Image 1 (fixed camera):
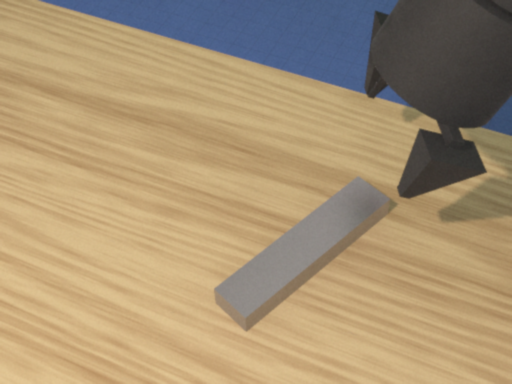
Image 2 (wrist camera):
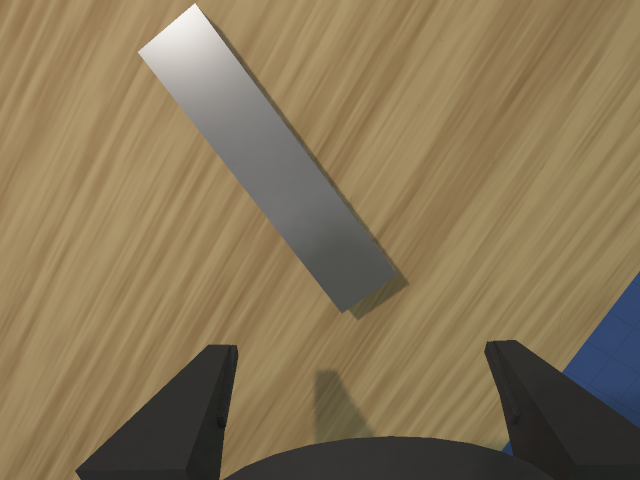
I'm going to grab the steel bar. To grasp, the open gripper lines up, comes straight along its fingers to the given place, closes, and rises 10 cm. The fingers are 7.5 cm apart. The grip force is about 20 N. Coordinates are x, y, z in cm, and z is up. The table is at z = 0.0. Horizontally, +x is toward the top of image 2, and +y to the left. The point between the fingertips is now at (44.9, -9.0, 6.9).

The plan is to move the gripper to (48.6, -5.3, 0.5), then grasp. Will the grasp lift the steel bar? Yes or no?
No

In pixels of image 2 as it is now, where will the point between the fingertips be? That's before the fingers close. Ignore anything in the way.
(261, 202)

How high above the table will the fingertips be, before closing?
0.5 cm

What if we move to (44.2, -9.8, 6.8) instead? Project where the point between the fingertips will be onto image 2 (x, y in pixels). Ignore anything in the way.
(384, 370)

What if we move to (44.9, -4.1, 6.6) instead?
(201, 343)
